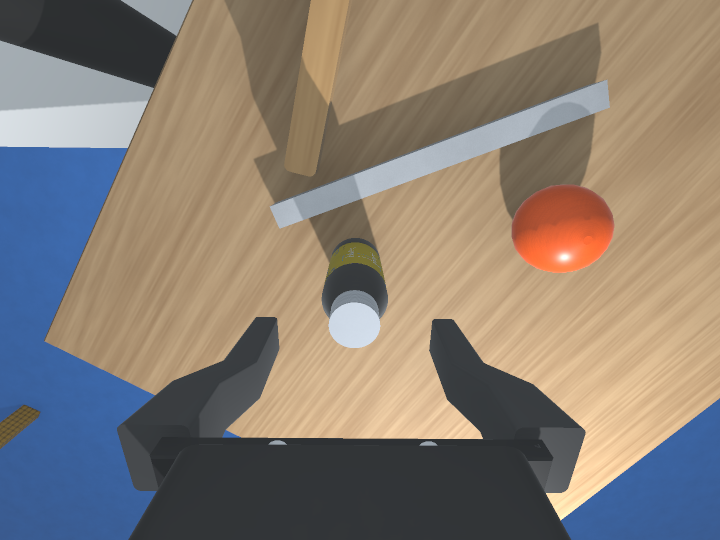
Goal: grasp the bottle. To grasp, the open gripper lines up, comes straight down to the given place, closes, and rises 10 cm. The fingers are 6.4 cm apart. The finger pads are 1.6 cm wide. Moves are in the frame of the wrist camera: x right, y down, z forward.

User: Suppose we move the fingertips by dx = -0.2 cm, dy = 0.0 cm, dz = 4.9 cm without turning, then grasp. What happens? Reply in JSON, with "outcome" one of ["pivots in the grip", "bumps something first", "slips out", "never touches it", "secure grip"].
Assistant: {"outcome": "secure grip"}

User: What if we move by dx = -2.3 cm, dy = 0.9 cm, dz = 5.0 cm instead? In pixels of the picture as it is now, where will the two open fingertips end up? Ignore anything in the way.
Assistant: (259, 332) and (372, 333)

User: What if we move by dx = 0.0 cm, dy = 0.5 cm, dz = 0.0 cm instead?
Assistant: (278, 347) and (430, 348)

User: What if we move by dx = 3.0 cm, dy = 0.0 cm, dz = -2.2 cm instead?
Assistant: (347, 346) and (528, 348)

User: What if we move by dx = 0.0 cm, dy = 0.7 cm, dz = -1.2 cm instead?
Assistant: (270, 360) and (437, 361)
